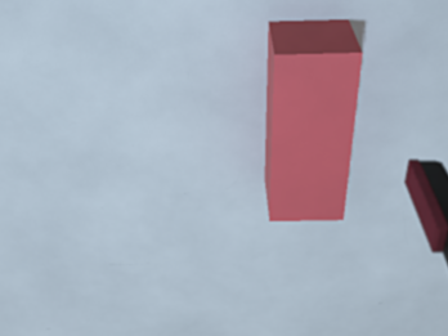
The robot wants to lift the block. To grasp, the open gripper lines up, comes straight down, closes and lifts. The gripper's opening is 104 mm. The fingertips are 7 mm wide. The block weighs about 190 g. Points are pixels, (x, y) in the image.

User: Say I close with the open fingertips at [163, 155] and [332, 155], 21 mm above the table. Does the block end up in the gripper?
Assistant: No
